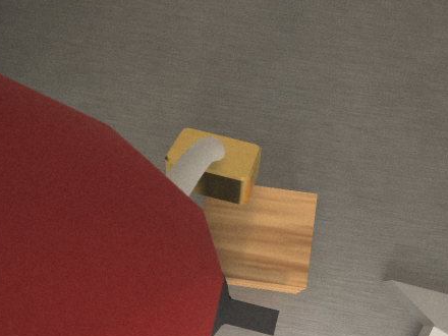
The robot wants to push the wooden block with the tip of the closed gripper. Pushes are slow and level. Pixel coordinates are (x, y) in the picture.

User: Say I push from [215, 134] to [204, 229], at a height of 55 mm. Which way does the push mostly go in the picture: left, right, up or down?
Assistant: down

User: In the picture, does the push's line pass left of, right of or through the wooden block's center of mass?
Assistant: Left of it

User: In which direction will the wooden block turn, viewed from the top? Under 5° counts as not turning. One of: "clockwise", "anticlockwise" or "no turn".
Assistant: anticlockwise
